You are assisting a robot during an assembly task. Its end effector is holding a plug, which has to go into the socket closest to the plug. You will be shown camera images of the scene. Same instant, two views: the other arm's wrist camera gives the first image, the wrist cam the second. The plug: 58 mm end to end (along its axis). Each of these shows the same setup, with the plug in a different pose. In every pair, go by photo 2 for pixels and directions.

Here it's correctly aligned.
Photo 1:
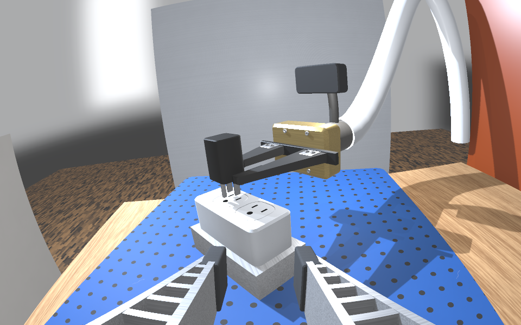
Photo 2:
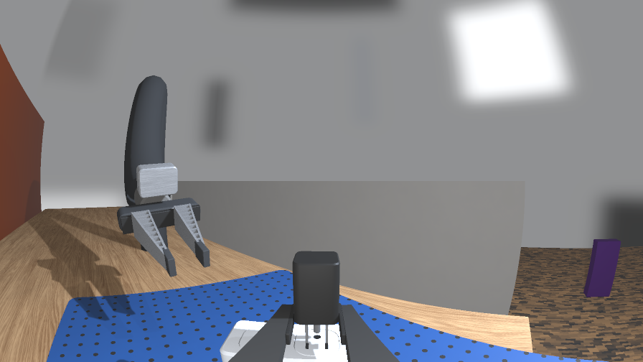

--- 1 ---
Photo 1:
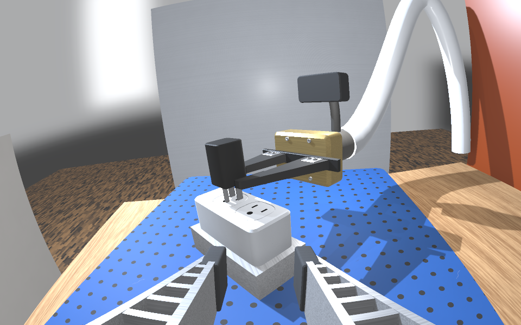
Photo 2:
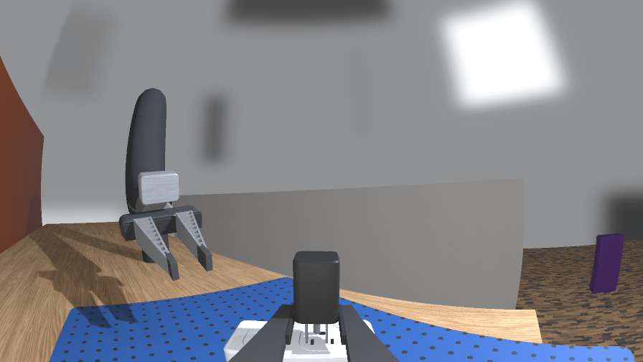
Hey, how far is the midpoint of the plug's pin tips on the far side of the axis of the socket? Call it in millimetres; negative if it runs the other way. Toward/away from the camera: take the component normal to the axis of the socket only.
0
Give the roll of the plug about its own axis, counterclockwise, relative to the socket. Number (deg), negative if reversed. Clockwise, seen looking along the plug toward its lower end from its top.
0
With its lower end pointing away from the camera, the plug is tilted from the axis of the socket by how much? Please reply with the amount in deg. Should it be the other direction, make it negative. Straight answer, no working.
0
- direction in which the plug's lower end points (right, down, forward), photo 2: [0.00, 1.00, -0.05]
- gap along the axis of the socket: 0 mm

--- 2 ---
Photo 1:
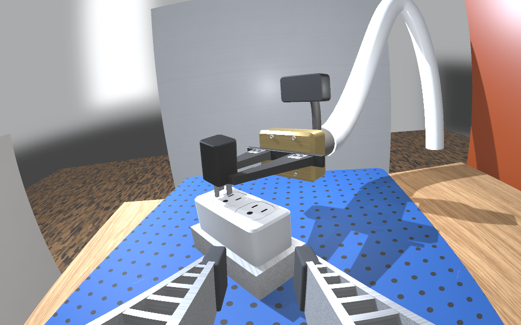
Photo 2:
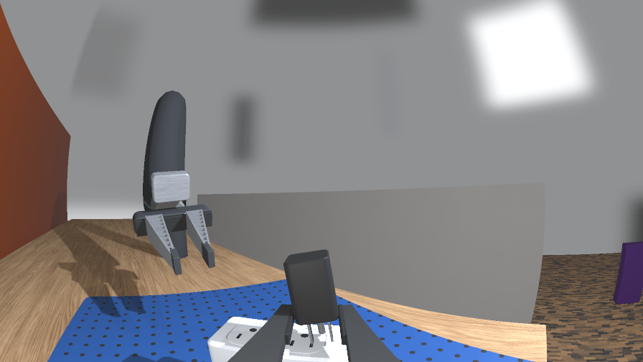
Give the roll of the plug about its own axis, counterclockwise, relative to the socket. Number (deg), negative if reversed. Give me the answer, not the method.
6
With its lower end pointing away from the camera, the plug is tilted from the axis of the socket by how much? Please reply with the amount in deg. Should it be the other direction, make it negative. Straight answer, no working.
-2
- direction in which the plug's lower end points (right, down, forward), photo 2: [0.17, 0.98, -0.08]
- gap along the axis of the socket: 2 mm

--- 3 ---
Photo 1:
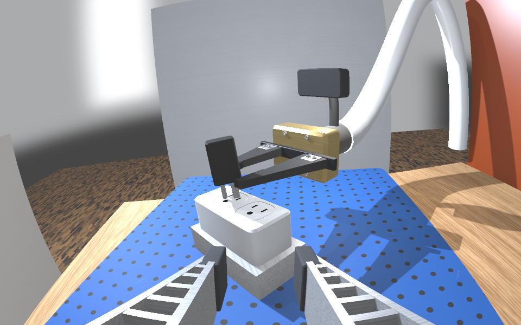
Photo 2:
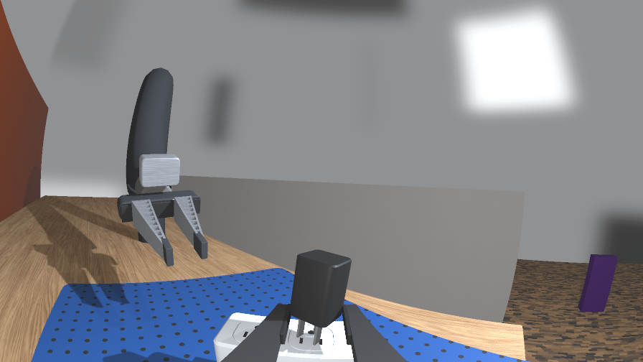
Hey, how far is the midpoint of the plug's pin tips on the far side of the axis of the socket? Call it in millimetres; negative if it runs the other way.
-2
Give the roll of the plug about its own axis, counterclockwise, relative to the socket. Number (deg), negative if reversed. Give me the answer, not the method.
-30
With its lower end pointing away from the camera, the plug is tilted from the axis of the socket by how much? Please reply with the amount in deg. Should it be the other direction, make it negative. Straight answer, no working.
-1
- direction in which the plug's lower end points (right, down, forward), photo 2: [-0.15, 0.99, -0.03]
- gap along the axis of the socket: 2 mm
